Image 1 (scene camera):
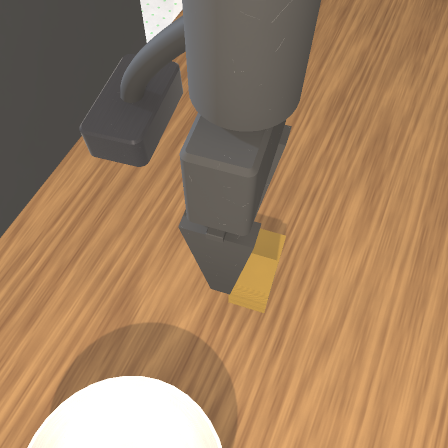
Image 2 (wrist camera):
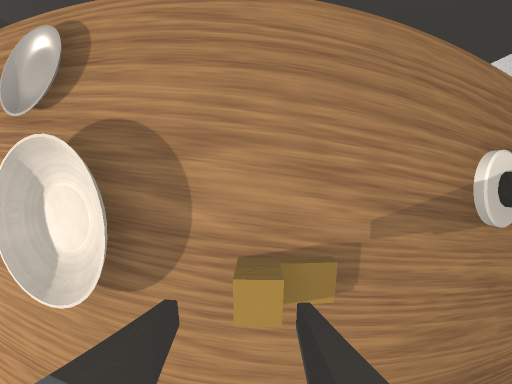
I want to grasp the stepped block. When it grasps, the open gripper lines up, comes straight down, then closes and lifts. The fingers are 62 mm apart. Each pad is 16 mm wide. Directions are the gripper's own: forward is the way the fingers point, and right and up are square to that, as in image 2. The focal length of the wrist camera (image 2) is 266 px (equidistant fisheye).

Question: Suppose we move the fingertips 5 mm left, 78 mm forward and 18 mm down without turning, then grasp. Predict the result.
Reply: A finger hits the stepped block on the way in.
